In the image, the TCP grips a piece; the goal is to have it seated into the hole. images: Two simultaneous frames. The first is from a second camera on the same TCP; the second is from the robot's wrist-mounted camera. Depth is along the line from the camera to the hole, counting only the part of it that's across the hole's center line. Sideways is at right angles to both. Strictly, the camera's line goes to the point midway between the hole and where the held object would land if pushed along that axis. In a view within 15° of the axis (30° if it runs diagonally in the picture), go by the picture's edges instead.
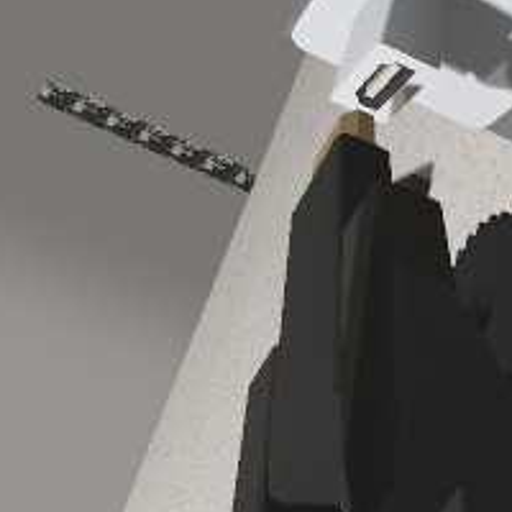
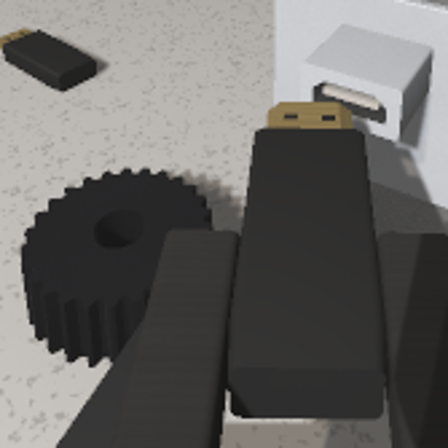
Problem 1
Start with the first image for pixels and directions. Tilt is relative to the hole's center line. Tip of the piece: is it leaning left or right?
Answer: Left.
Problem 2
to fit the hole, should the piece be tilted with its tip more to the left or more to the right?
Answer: right
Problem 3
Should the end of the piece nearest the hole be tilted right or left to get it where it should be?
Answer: right
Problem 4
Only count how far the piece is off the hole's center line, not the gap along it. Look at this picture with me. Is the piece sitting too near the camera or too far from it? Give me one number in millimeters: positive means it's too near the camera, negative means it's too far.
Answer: -1.3 mm
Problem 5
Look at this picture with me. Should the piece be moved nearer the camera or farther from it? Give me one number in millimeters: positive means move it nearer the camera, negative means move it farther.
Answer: +1.3 mm
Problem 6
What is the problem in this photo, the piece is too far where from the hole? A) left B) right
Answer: A
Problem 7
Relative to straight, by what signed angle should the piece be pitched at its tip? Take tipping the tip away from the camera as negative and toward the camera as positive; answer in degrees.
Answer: +25°
